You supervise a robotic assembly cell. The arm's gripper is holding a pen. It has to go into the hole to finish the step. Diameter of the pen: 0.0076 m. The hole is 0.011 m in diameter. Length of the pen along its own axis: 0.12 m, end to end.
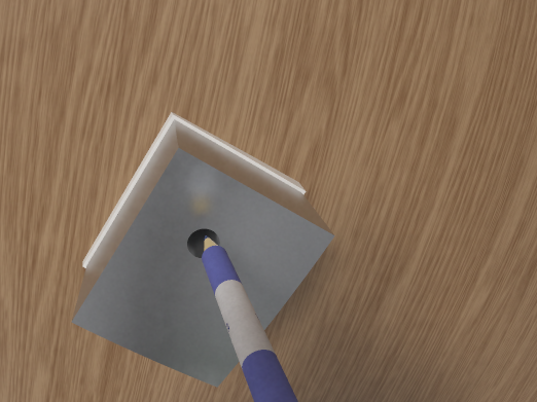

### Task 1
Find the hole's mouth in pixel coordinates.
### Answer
(203, 243)
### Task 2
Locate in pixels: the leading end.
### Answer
(205, 236)
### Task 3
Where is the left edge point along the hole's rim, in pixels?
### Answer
(187, 246)
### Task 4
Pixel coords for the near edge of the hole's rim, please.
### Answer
(200, 229)
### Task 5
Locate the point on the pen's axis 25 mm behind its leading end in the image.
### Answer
(221, 274)
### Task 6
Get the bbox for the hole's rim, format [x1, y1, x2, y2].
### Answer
[187, 228, 219, 258]
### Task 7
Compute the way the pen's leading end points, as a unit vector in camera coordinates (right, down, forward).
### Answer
[-0.09, -0.24, 0.97]
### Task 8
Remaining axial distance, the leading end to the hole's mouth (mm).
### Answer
7 mm
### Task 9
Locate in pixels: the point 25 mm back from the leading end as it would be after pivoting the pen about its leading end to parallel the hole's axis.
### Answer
(213, 274)
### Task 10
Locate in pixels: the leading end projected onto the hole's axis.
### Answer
(205, 252)
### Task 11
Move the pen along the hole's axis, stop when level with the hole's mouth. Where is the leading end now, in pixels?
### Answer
(203, 227)
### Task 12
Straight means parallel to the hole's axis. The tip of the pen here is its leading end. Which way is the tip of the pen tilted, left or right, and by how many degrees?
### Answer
Left, 5.0 degrees
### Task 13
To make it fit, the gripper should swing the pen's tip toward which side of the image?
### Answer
Right
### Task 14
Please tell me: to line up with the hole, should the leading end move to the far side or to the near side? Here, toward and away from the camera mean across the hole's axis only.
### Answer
far side
